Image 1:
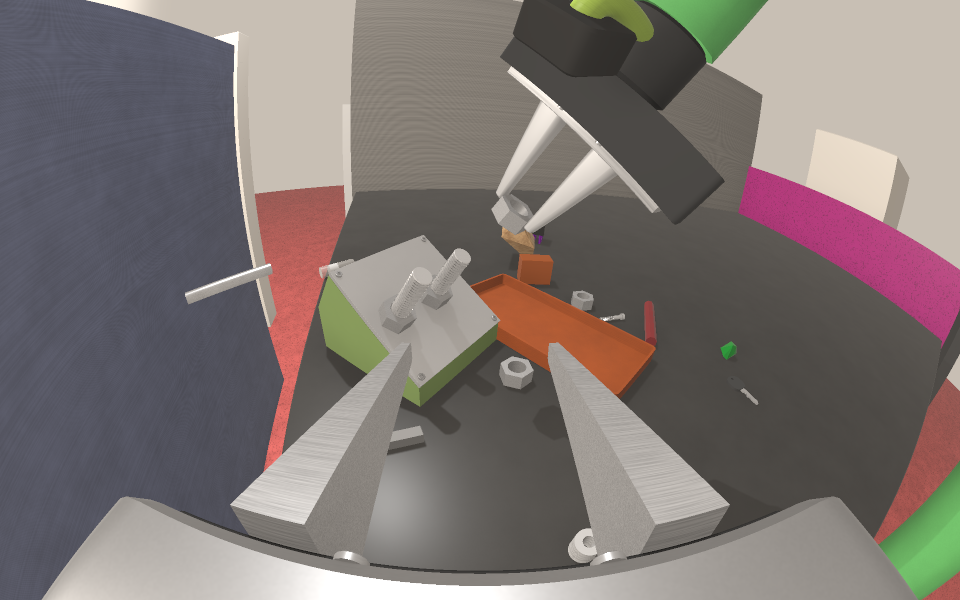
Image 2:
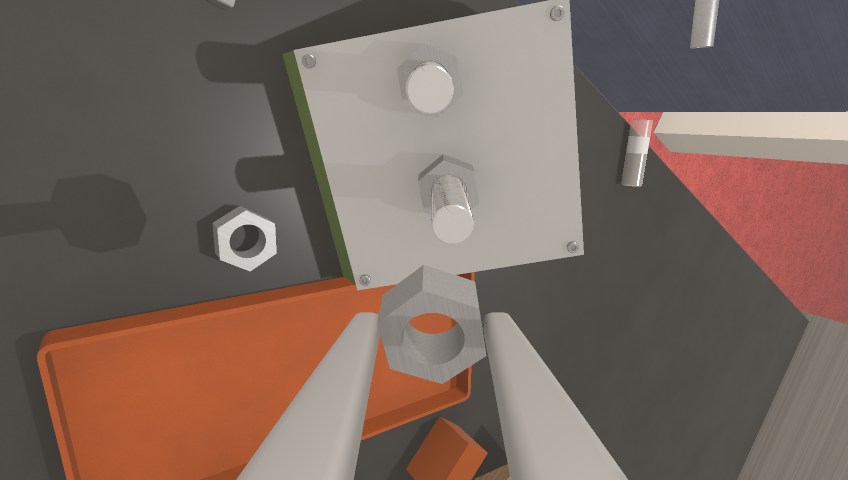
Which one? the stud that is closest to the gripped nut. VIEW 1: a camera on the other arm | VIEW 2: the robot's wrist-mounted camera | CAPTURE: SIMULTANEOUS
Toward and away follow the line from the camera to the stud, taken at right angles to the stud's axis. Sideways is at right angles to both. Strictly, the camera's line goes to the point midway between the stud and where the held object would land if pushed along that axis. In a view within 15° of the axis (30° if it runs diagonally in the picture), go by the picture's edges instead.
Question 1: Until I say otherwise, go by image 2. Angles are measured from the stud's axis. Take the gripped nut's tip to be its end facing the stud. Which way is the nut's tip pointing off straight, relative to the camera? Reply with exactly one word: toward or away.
toward
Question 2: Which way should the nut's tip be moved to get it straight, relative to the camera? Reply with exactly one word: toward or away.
away
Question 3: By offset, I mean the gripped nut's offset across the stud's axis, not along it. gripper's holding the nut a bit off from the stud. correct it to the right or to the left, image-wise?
to the right
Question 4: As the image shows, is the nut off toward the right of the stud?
No
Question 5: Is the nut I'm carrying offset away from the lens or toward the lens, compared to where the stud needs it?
It's offset away from the lens.
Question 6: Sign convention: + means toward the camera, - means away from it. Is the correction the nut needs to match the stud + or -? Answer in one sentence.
The correction is +.
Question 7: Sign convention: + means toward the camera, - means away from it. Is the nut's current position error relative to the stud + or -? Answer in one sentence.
The error is -.
